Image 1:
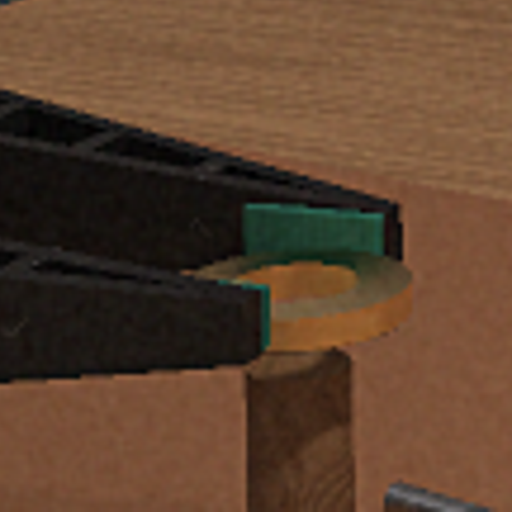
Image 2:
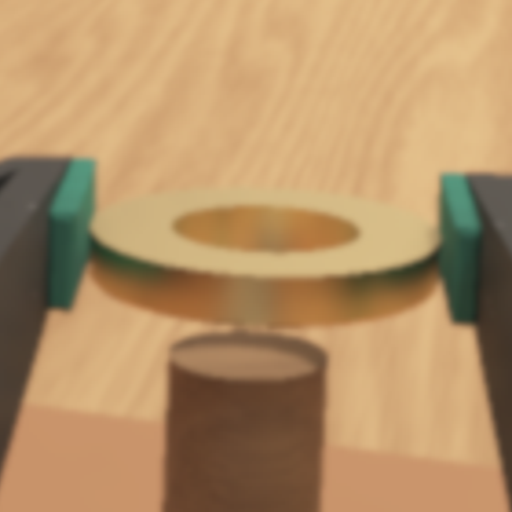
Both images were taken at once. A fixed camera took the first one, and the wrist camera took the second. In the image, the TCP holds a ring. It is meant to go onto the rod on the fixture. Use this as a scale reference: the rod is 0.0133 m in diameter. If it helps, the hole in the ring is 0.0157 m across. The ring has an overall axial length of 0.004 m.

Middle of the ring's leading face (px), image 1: (296, 316)
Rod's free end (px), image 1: (298, 363)
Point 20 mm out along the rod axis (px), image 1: (295, 204)
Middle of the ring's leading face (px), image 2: (264, 278)
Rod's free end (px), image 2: (248, 353)
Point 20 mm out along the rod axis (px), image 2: (258, 115)
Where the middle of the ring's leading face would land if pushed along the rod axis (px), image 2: (260, 352)
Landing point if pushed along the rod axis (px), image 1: (297, 366)
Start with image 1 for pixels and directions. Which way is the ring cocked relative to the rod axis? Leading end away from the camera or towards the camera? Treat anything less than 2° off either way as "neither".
neither
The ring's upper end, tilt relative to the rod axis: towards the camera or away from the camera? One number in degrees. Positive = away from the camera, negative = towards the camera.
0
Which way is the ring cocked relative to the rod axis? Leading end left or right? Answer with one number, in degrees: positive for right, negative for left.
0
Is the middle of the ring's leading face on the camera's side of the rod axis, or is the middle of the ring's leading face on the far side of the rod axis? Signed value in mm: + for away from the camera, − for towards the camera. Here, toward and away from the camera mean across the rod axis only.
-1.1
